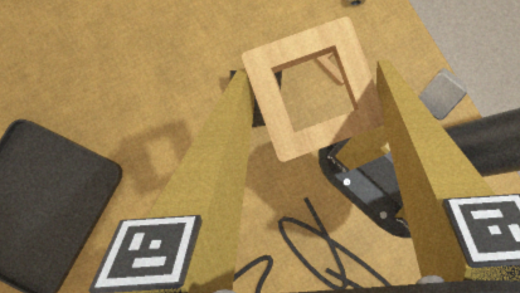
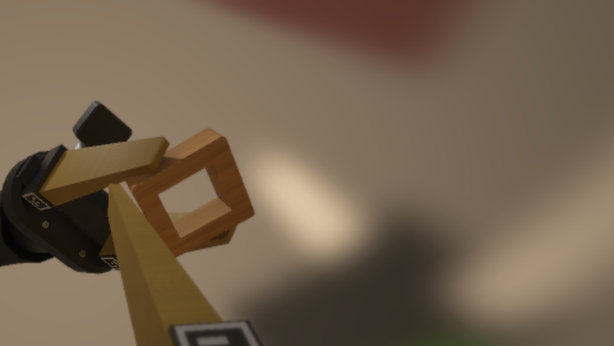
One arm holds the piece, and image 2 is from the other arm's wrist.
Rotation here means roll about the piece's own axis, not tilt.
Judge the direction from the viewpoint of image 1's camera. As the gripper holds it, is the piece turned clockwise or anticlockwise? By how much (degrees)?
16 degrees anticlockwise
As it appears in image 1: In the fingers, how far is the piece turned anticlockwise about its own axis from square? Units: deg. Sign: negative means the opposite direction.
+16
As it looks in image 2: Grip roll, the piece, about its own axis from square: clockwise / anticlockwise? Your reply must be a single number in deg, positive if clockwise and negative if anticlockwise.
+16
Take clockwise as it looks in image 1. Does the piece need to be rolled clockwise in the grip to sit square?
yes
